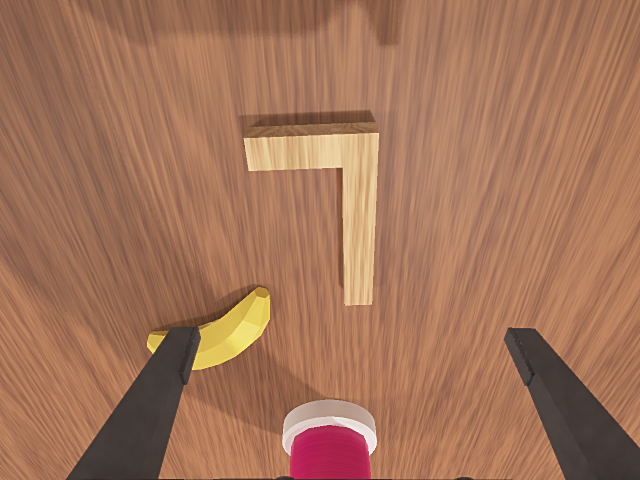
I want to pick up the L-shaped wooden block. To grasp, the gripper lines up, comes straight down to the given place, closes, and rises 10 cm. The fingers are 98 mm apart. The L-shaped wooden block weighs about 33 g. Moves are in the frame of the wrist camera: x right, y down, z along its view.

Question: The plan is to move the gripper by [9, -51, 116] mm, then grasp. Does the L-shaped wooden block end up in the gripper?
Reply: Yes.

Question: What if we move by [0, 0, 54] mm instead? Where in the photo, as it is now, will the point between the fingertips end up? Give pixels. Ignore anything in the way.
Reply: [342, 305]

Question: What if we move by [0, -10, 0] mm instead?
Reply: [352, 300]

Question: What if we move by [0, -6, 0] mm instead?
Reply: [352, 312]

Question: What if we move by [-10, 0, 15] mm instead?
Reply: [320, 323]

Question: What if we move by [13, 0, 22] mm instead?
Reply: [384, 319]

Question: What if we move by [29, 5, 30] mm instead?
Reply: [419, 328]

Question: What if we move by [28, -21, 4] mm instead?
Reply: [434, 265]

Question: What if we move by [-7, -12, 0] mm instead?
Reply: [330, 294]
